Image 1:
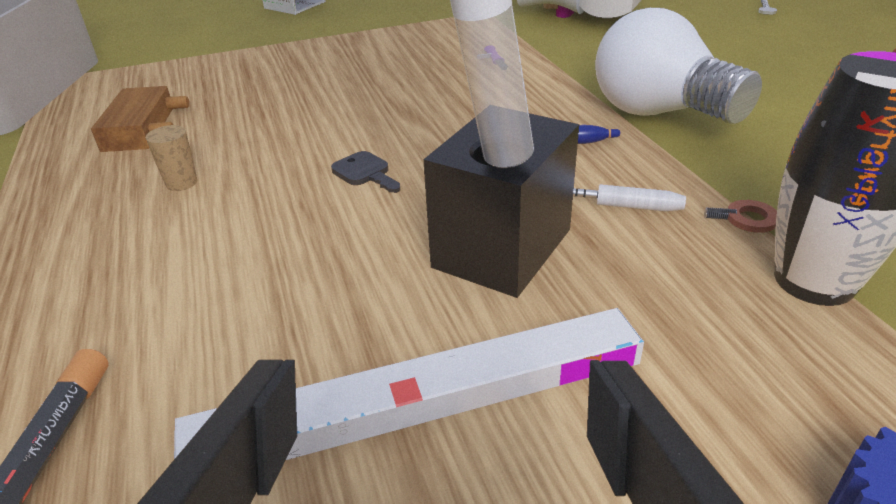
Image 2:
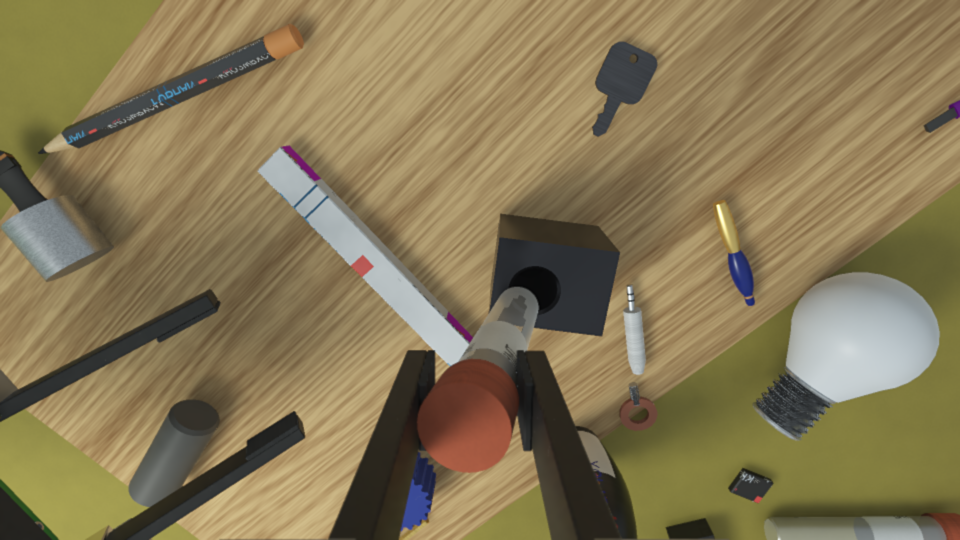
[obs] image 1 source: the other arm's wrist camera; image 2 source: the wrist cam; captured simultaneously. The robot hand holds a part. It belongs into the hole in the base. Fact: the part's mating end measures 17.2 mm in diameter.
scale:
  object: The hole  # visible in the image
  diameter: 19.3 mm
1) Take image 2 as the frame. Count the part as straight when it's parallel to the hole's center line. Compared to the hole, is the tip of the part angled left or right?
Right.
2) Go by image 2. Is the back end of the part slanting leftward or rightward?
It slants leftward.
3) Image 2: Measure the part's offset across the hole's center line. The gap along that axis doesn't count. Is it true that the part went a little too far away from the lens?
Yes
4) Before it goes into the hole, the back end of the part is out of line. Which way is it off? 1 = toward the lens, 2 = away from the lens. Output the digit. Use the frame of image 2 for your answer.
1
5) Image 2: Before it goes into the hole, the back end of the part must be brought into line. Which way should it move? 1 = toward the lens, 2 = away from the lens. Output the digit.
2
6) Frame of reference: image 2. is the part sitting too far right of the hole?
no
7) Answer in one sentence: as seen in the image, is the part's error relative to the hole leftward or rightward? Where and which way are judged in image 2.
Its error is leftward.
